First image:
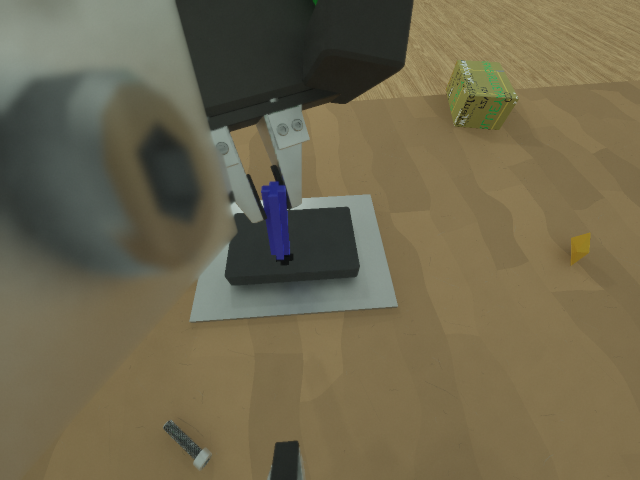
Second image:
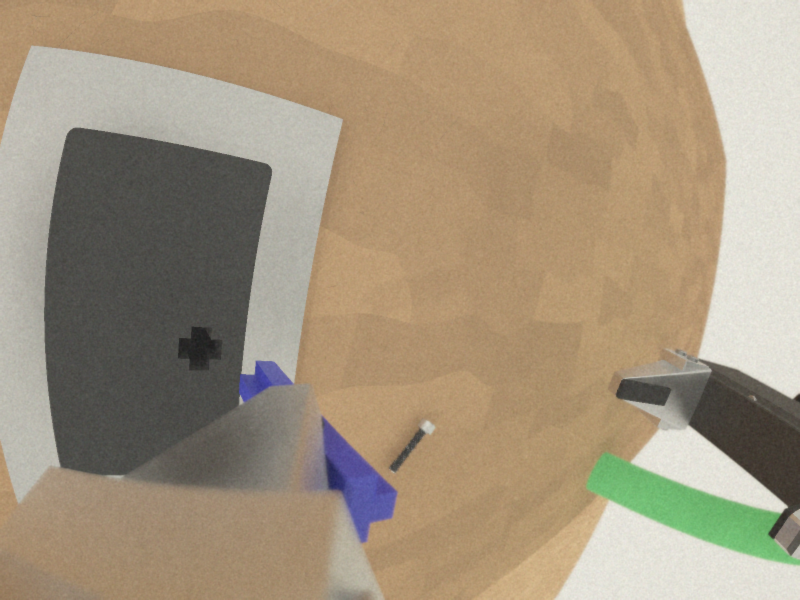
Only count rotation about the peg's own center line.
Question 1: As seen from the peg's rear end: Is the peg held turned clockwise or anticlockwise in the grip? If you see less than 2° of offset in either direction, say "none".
Clockwise

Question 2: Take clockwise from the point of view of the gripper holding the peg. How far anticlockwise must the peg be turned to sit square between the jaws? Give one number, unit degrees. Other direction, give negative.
23.9

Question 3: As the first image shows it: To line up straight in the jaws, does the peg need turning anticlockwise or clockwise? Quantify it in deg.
23.9° anticlockwise

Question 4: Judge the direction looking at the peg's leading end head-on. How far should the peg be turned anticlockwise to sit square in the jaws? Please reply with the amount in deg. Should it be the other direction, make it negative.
-23.9
